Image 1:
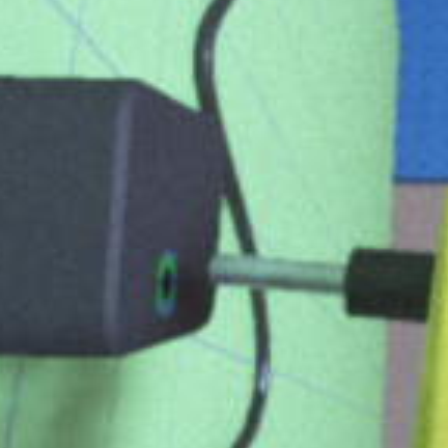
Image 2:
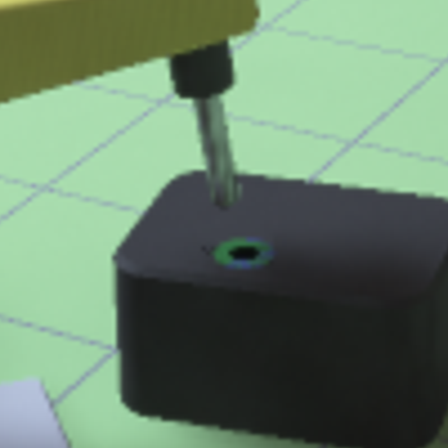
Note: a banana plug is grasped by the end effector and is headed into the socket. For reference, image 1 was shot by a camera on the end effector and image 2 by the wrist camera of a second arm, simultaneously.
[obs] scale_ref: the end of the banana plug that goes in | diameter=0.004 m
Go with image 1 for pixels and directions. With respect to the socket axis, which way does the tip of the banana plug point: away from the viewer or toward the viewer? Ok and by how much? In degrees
away, 7°
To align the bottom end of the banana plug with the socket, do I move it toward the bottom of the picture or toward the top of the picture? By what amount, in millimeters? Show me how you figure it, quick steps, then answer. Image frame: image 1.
Tip at (211, 268), socket at (166, 283)
Gap along the axis ≈ 6.3 mm
Pushed straight in, it lands at (160, 267)
Its miss has a component of 16.0 px toward the top of the picture
Scale that way ≈ 8.04 px/mm
Offset = 16.0 / 8.04 = 2.0 mm
Answer: down, 2.0 mm
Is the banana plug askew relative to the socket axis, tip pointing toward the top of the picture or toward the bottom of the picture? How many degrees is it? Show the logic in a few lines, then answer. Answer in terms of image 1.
Tip at (211, 268)
20 mm back along its center line: (368, 282)
If it were straight, that would be at (371, 271)
The difference has a component of 11.3 px toward the bottom of the picture
At about 8.16 px/mm, that's 11.3 / 8.16 = 1.4 mm
Its back end leans asin(1.4 / 20) = 4° that way, so its tip points toward the top of the picture
Answer: up, 4°
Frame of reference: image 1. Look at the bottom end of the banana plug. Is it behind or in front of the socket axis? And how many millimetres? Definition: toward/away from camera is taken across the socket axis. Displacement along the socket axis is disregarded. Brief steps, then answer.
Image 1: tip at (211, 268), socket at (166, 283)
Image 2: tip at (226, 202), socket at (244, 253)
Let g be the gap along the axis, d the offset away from image 1's camera, and s the offset downward in image 1
s ≈ -2.0 mm
In image 1 it looks 5.2 mm out along the axis: 0.96 g + 0.29 d = 5.2
In image 2 it looks -2.2 mm across the axis (right is positive): 0.94 d - 0.35 s = -2.2
Solving: g = 6.3 mm, d = -3.1 mm
Answer: in front, 3.1 mm
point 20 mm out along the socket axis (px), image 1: (323, 286)
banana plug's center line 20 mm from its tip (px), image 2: (202, 71)
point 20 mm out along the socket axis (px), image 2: (240, 120)
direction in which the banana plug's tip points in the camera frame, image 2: [0.17, 0.92, 0.35]
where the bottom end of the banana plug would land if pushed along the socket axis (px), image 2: (228, 243)
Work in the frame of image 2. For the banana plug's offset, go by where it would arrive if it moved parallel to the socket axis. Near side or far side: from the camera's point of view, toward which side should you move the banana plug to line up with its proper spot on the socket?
Near side
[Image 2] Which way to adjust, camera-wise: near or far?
Near.
